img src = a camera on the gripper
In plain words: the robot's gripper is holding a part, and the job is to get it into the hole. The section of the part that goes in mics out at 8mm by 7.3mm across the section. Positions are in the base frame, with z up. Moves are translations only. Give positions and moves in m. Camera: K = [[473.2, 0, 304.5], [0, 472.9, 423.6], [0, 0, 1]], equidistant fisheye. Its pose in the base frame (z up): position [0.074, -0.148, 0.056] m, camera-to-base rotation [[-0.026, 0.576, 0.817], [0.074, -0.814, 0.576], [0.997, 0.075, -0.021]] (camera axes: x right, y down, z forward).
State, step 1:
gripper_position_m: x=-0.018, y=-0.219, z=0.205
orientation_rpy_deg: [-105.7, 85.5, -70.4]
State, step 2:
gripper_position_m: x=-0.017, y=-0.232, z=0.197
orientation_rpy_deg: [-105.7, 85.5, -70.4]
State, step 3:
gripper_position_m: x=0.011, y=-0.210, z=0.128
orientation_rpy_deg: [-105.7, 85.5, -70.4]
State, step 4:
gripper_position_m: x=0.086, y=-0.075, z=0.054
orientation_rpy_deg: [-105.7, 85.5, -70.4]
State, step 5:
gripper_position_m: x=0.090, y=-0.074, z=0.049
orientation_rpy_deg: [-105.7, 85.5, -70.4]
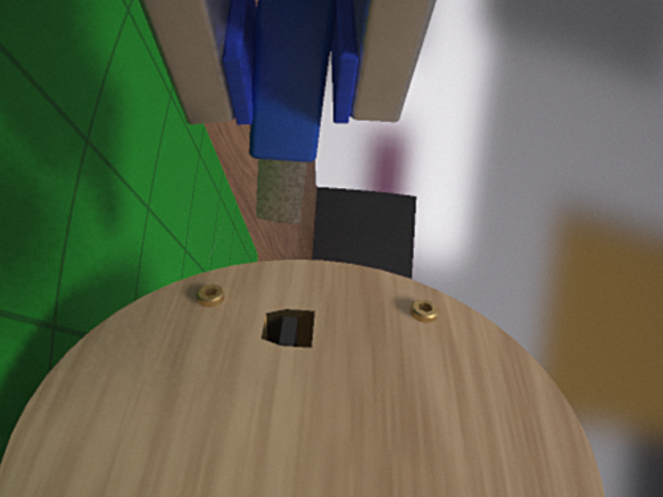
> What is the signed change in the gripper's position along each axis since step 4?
x=0.004, y=0.001, z=-0.005

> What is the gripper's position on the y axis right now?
-0.074

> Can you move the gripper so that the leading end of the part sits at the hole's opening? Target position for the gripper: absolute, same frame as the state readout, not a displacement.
x=0.099, y=-0.093, z=0.053
